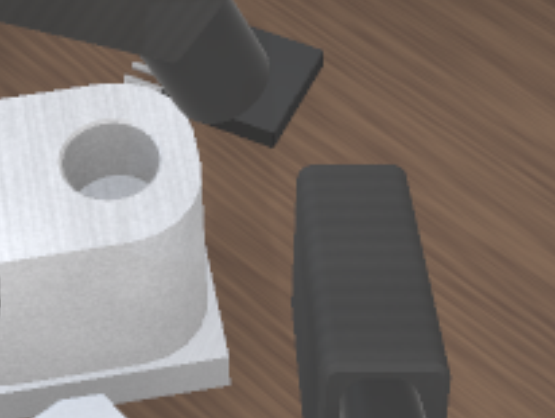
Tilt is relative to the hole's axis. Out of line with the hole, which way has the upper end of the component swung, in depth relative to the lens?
Toward the lens
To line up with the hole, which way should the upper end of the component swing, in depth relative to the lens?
Away from the lens
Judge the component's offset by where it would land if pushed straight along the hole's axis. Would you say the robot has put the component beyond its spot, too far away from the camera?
No
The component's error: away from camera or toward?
Toward the camera.
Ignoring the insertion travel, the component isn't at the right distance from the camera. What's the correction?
Move it farther from the camera.
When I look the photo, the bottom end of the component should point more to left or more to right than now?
left
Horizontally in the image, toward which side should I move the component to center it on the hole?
The left.
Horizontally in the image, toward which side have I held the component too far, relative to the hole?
The right.
